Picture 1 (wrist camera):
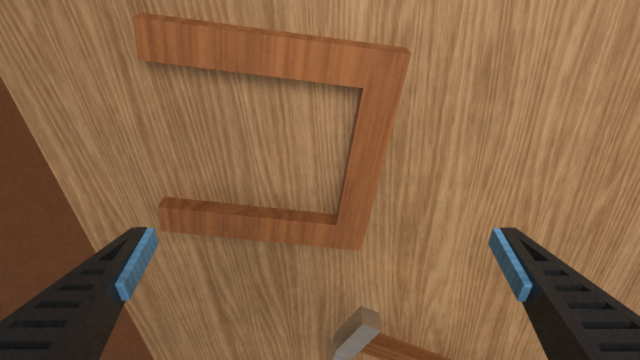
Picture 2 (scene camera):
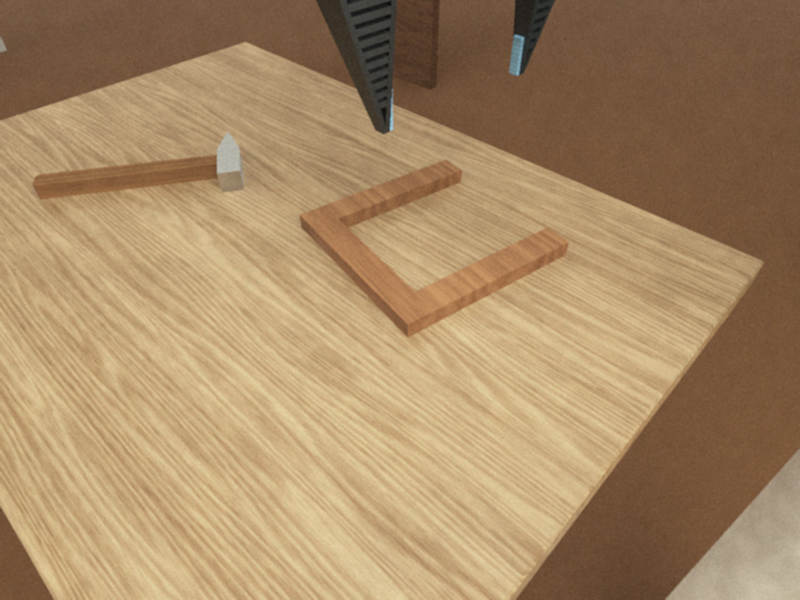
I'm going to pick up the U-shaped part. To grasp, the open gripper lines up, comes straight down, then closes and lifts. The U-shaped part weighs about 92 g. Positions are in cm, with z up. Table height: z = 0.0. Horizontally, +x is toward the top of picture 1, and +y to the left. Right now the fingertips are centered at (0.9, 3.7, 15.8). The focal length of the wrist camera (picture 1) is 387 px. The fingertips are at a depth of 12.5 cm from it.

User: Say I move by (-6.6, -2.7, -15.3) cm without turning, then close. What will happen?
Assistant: It's held firmly, and lifts cleanly.

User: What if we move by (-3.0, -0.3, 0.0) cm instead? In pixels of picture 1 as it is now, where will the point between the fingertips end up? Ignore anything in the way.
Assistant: (330, 297)

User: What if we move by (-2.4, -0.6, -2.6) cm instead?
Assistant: (337, 237)

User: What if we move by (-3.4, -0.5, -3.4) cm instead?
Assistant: (334, 241)

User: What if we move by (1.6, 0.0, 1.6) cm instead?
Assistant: (323, 230)
